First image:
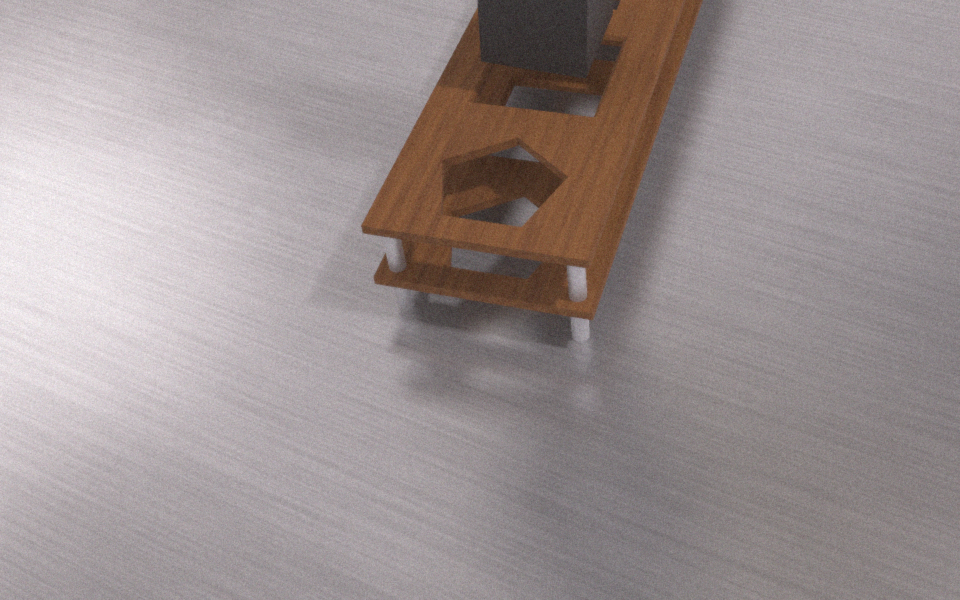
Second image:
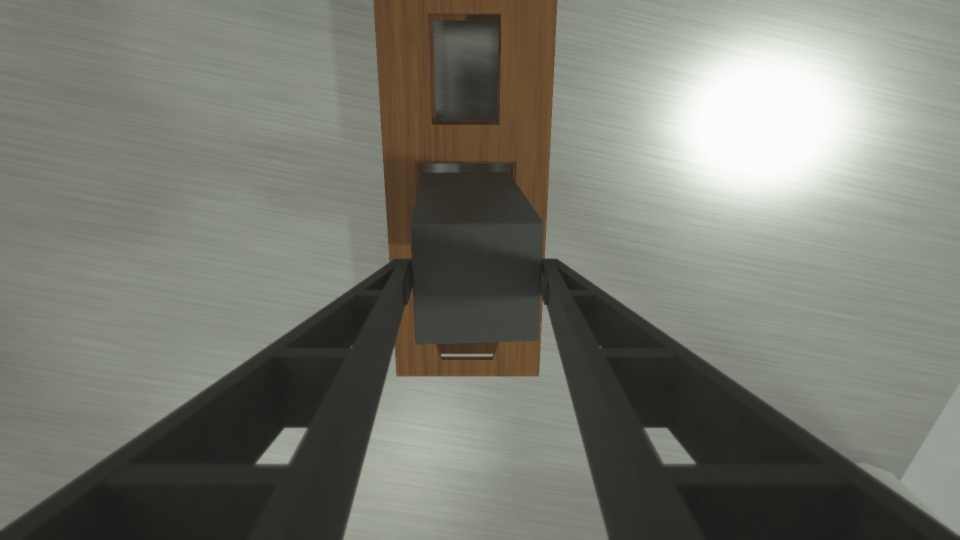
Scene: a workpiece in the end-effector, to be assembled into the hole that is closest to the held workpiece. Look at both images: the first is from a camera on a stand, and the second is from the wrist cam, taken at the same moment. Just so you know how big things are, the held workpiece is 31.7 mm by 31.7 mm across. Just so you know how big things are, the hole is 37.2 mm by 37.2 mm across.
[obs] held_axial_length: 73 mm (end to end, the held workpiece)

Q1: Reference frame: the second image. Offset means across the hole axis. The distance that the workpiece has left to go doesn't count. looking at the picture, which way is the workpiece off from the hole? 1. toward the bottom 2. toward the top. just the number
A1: 2
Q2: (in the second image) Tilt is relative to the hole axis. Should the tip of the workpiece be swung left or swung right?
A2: It should be swung right.
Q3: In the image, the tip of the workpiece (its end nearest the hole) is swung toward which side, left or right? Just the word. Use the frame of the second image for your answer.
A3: left
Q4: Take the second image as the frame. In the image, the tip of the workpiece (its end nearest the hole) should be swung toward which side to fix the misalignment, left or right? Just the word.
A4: right
